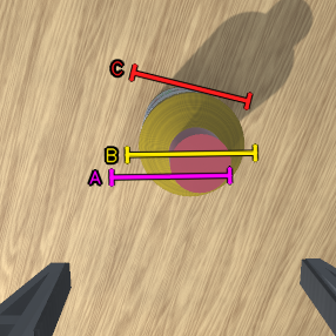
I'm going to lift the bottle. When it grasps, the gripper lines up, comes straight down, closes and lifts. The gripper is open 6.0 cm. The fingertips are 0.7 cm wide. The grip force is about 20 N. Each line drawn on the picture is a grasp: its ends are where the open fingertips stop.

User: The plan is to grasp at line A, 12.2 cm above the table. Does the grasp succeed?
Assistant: No.
